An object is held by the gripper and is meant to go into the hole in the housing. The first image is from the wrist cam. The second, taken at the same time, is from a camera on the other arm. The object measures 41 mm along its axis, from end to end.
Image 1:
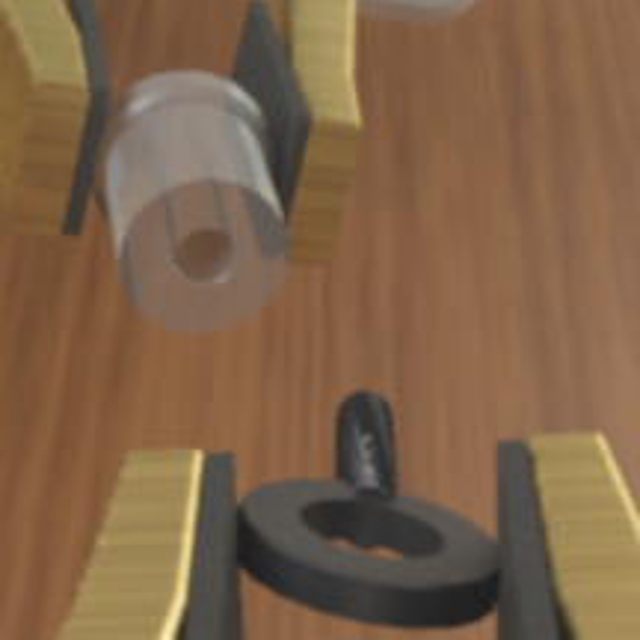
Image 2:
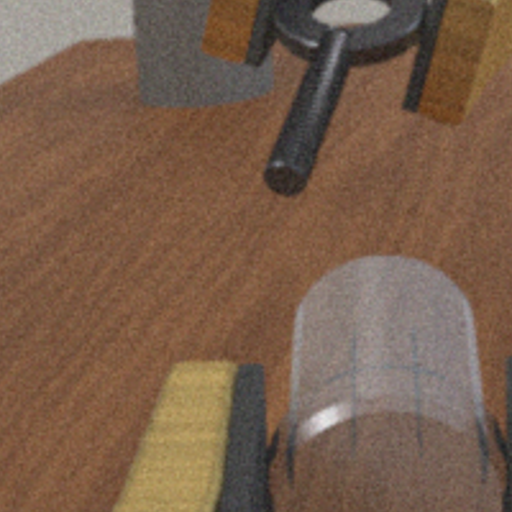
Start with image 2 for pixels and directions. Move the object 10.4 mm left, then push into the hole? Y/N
No. That move goes the wrong way. Tilt the object's back end 13° left and 15° to the far side, pivoting on its tip. Move the object 10.4 mm right. Then push it straight in.
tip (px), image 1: (364, 417)
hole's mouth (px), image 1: (205, 257)
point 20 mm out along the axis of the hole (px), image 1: (230, 363)
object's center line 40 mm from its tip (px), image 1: (369, 596)
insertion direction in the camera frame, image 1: [-0.22, -0.31, 0.92]
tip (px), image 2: (284, 180)
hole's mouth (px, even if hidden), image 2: (384, 334)
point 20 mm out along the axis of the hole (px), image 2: (381, 226)
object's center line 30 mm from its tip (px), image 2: (348, 18)
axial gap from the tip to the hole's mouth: 28.6 mm
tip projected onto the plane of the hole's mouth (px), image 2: (270, 328)
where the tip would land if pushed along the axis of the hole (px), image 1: (309, 259)

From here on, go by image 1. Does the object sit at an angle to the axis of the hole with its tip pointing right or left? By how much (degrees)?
right, 6°
